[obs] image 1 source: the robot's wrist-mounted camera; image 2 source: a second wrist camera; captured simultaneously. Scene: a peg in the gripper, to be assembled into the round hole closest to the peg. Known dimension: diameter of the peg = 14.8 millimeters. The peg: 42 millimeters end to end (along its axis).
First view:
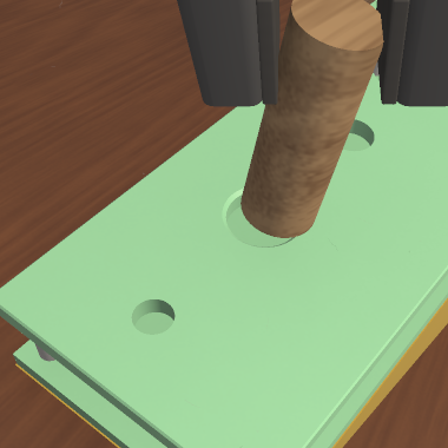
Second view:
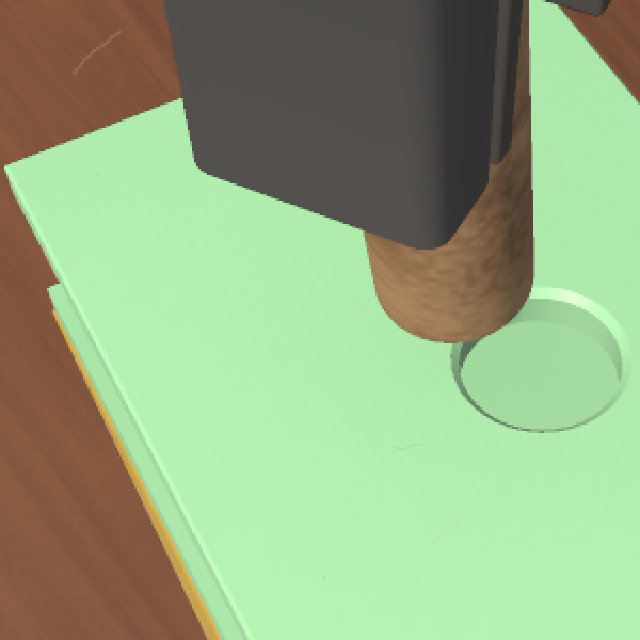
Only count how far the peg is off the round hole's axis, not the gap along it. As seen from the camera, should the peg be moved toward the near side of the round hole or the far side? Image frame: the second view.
near
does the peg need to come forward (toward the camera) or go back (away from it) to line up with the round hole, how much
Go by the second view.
forward, 0.9 mm
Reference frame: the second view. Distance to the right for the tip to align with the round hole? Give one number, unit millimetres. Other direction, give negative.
8.5
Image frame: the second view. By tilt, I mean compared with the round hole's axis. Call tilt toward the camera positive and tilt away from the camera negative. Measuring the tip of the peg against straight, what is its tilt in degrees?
-8°
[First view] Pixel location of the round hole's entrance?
[263, 215]
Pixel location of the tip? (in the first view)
[278, 208]
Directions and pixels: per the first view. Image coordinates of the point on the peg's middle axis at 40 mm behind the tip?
[335, 32]
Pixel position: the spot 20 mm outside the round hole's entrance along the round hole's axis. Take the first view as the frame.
[269, 145]
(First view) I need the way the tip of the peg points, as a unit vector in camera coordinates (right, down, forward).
[-0.24, 0.58, 0.78]
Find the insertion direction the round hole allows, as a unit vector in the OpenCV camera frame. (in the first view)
[-0.10, 0.59, 0.80]
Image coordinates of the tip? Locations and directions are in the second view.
[453, 272]
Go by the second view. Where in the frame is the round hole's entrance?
[540, 357]
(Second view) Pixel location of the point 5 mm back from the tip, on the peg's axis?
[450, 242]
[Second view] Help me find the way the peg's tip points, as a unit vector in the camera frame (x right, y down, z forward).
[0.10, 0.38, 0.92]
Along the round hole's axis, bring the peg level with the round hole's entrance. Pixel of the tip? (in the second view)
[454, 348]
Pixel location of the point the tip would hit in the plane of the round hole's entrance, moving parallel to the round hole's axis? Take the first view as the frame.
[274, 245]
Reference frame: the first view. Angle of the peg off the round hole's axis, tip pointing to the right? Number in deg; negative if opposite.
-9
